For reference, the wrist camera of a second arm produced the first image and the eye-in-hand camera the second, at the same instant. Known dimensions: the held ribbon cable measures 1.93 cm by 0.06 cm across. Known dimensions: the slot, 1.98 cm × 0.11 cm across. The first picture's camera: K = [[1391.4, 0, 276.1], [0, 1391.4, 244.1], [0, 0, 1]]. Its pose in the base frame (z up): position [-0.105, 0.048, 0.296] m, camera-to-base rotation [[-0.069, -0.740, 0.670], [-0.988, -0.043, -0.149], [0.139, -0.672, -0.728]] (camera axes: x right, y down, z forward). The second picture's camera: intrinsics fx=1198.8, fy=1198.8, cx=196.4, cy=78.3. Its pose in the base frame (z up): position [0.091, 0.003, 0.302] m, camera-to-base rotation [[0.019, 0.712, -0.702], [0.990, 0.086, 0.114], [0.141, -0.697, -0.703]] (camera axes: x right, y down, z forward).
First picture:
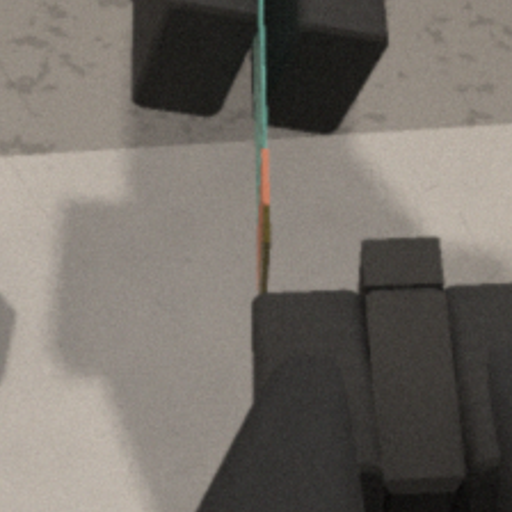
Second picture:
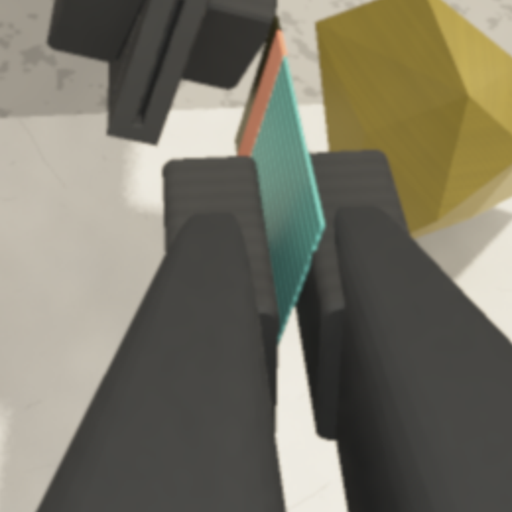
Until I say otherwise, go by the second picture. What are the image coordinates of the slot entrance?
(158, 64)
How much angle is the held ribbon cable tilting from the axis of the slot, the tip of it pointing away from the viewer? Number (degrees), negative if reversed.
2
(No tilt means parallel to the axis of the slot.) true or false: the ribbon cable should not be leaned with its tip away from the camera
true
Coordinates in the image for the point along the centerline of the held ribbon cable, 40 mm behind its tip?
(291, 285)
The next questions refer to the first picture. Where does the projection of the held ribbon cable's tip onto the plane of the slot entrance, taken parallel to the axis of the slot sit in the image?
(264, 298)
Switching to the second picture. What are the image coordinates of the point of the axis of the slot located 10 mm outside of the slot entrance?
(160, 108)
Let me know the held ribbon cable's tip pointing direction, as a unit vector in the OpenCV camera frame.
[-0.05, -0.52, 0.86]
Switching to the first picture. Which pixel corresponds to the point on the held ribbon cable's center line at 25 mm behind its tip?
(258, 76)
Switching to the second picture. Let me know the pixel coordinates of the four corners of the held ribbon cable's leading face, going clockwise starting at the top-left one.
(273, 16), (277, 17), (238, 139), (234, 138)
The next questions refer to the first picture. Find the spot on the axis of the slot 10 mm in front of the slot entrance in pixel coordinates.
(384, 214)
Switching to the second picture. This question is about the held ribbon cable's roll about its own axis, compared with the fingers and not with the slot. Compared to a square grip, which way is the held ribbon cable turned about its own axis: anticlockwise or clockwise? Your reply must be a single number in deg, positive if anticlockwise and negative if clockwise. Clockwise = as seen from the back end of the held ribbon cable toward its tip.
-15
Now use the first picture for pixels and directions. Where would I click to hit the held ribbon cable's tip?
(264, 288)
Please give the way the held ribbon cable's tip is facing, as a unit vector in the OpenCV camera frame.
[0.03, 0.88, -0.47]
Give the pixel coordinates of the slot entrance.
(391, 301)
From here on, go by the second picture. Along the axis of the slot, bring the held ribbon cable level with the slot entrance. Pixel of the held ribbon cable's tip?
(254, 75)
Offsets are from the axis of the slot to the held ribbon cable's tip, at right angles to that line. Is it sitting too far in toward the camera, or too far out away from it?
Too far out away from it
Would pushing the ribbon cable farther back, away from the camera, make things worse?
Yes
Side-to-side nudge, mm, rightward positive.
-12 mm
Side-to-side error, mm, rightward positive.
12 mm
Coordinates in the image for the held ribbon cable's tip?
(255, 79)
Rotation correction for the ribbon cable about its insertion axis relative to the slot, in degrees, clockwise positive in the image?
+3
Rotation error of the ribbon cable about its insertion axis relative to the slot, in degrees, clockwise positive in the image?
-3
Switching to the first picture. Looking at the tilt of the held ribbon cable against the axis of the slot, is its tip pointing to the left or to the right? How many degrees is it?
Left, 1°
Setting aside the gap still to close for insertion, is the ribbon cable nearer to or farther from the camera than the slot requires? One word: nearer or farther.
nearer
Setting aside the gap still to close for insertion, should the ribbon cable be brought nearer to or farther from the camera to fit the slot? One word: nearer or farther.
farther
